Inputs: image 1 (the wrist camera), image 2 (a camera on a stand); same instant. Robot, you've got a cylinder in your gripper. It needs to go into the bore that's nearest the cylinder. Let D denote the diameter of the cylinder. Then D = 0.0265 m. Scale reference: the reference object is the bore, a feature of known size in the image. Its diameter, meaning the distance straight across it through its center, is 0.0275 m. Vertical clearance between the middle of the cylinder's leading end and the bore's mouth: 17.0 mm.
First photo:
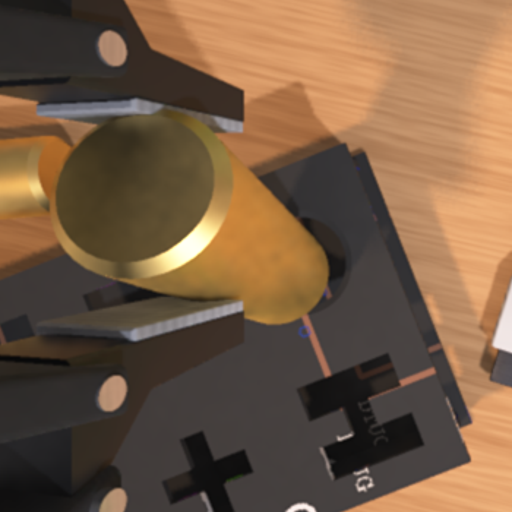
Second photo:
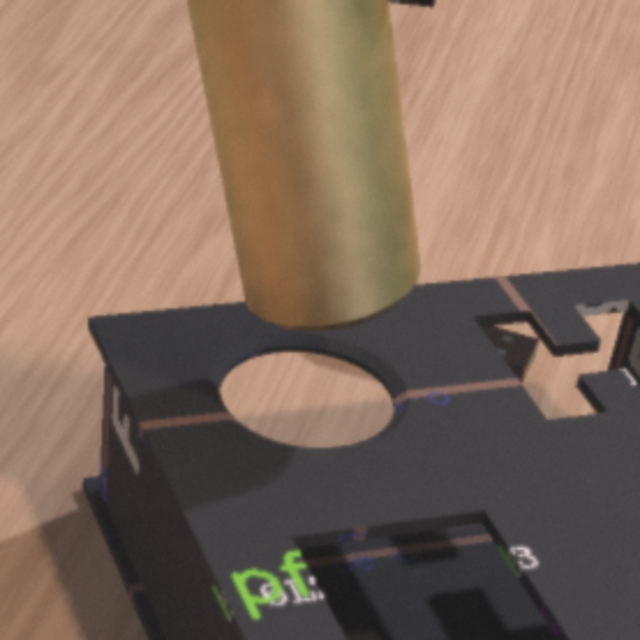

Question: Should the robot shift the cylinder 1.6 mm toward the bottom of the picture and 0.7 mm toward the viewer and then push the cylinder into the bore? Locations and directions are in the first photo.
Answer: Not yet. That move goes the wrong way. Swing the cylinder's rear end 14 degrees toward the bottom of the picture and 8 degrees away from the viewer, pivoting on its tip. Move the cylinder 1.6 mm toward the top of the picture and 0.7 mm toward the viewer. Then slide it straight in.
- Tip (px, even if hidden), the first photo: [280, 275]
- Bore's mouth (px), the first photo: [299, 262]
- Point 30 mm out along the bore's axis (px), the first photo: [264, 274]
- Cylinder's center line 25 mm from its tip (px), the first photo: [251, 257]
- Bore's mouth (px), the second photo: [308, 388]
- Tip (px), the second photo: [334, 292]
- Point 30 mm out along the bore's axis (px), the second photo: [334, 209]
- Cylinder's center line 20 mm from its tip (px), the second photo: [313, 162]
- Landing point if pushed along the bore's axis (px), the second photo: [319, 390]
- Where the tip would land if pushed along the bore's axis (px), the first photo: [299, 268]
